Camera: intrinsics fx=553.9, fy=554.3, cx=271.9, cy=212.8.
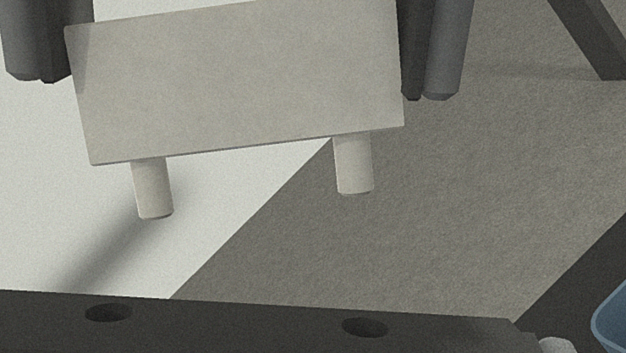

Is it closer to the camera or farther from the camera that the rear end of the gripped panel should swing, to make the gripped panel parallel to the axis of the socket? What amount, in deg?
0 deg

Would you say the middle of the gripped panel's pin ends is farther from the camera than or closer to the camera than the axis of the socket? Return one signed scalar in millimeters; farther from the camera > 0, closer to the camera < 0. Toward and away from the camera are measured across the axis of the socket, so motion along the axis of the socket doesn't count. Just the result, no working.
22

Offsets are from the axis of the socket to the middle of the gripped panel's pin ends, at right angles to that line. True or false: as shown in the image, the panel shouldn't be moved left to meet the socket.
False

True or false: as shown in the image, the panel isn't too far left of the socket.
True

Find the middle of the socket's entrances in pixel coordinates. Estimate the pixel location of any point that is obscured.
[236, 319]

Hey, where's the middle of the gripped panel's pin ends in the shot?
[256, 205]

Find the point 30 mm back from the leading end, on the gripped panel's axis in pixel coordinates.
[229, 10]

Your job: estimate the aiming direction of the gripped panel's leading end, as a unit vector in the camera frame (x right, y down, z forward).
[0.12, 0.97, 0.23]

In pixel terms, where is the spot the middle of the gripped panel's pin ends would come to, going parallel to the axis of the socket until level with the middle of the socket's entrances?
[253, 264]

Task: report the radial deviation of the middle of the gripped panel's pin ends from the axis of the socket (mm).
22 mm
